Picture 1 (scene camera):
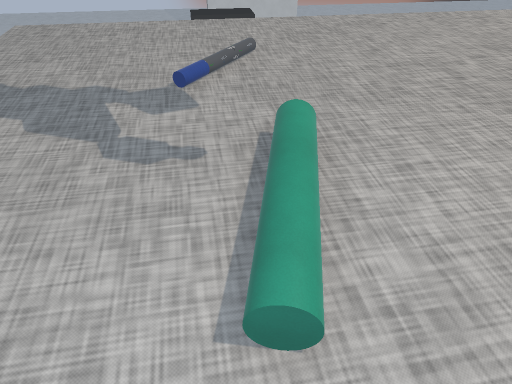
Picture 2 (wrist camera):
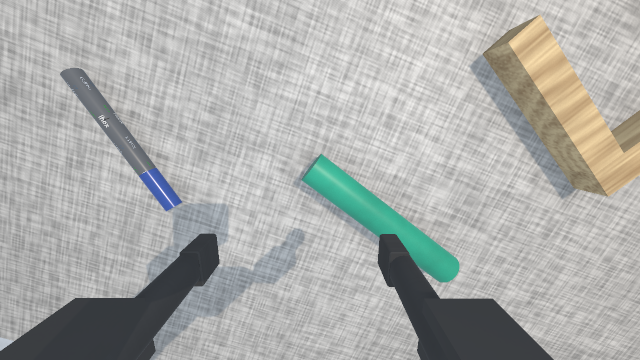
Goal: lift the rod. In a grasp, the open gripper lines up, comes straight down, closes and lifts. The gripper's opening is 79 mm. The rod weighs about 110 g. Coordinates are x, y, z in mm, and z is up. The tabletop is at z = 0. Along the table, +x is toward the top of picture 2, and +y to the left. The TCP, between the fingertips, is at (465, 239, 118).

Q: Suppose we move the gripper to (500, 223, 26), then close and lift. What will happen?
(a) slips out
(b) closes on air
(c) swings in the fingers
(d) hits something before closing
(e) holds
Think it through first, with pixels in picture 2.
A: Open fingertips: (280, 154) and (372, 154)
Their height above the table: 26 mm
Way in: clear.
The fingers overlap it by 2 mm from their tips.
They meet a corner or a slope.
That's too steep for friction to hold.
Answer: a

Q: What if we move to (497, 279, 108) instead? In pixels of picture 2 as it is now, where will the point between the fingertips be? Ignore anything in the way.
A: (220, 179)

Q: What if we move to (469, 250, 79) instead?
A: (286, 211)
